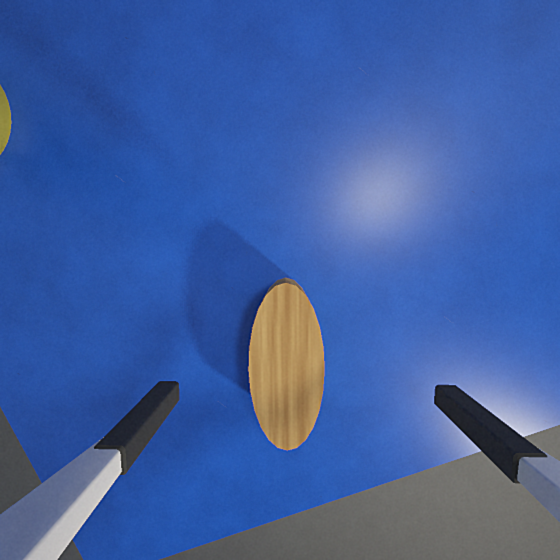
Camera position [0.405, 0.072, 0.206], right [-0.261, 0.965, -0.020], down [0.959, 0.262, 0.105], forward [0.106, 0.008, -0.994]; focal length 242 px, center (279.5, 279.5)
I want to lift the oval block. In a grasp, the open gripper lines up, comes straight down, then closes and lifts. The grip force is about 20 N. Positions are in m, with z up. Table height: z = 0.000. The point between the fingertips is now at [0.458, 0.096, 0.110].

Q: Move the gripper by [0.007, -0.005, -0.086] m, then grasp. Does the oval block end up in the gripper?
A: Yes

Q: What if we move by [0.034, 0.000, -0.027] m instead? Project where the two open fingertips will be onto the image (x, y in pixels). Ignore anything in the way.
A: [188, 418] and [382, 421]

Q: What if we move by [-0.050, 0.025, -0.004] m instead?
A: [268, 293] and [527, 294]

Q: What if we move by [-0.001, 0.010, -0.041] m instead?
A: [225, 355] and [407, 357]

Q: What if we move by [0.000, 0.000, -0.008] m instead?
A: [187, 381] and [423, 384]
